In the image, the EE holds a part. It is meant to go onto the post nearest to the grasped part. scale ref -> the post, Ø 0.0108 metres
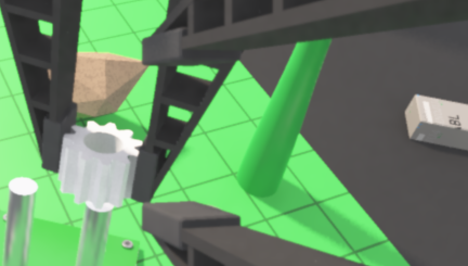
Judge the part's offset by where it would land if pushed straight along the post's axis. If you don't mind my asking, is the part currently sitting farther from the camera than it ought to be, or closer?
closer

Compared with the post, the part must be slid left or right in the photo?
Right

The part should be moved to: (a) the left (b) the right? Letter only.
b

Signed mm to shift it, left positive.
-2.3 mm
